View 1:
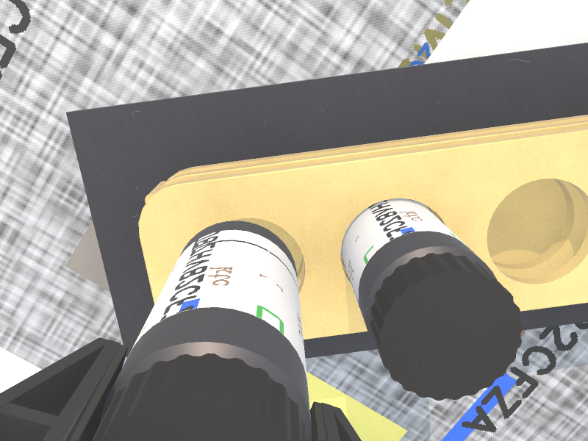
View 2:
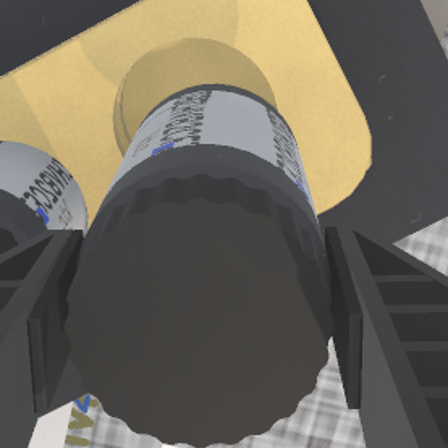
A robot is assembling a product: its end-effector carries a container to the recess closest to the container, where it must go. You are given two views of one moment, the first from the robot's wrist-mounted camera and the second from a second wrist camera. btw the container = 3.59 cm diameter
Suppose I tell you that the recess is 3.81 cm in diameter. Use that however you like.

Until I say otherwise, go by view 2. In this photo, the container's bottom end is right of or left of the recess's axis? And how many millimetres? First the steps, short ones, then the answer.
Leading end at (215, 166), recess at (195, 121)
Gap along the axis ≈ 21.3 mm
Pushed straight in, it lands at (217, 144)
Its miss has a component of 21.4 px right
Scale that way ≈ 4.33 px/mm
Offset = 21.4 / 4.33 = 4.9 mm
Answer: right, 4.9 mm

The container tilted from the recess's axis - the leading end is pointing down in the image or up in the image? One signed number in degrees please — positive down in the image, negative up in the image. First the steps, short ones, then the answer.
Leading end at (215, 166)
50 mm back along its center line: (207, 240)
If it were straight, that would be at (207, 240)
The difference has a component of 0.0 px down in the image
At about 5.89 px/mm, that's 0.0 / 5.89 = 0.0 mm
Its rear end leans asin(0.0 / 50) = 0° that way
Answer: 0

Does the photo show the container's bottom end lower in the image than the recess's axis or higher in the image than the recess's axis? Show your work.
Leading end at (215, 166), recess at (195, 121)
Gap along the axis ≈ 21.3 mm
Pushed straight in, it lands at (217, 144)
Its miss has a component of 23.9 px down in the image
Scale that way ≈ 4.25 px/mm
Offset = 23.9 / 4.25 = 5.6 mm
Answer: lower

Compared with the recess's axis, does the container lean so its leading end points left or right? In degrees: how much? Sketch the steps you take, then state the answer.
Leading end at (215, 166)
50 mm back along its center line: (207, 240)
If it were straight, that would be at (207, 240)
The difference has a component of 0.0 px left
At about 6.19 px/mm, that's 0.0 / 6.19 = 0.0 mm
Its rear end leans asin(0.0 / 50) = 0° that way
Answer: 0 degrees

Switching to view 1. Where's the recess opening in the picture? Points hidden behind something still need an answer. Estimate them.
(250, 271)

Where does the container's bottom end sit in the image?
(237, 275)

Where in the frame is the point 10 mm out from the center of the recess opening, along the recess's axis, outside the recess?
(248, 282)

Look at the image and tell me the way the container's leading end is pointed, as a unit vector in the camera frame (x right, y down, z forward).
[-0.03, -0.28, 0.96]

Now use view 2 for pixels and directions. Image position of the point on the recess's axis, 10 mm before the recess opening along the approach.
(193, 129)

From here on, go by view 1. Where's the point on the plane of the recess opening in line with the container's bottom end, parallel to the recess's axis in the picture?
(241, 252)
